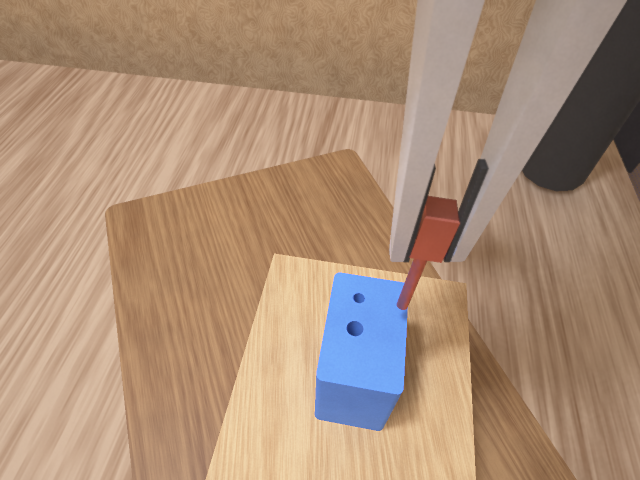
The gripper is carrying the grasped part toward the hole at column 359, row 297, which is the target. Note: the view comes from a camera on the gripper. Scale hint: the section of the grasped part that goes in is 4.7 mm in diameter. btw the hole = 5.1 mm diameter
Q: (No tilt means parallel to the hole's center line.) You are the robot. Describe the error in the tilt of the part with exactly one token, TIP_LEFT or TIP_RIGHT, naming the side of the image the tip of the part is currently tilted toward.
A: TIP_LEFT

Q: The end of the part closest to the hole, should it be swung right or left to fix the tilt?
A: It should be swung right.

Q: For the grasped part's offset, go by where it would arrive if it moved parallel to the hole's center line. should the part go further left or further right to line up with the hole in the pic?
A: further left

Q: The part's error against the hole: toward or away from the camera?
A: Toward

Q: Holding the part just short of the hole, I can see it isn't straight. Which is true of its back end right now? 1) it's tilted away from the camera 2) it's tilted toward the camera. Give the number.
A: 1
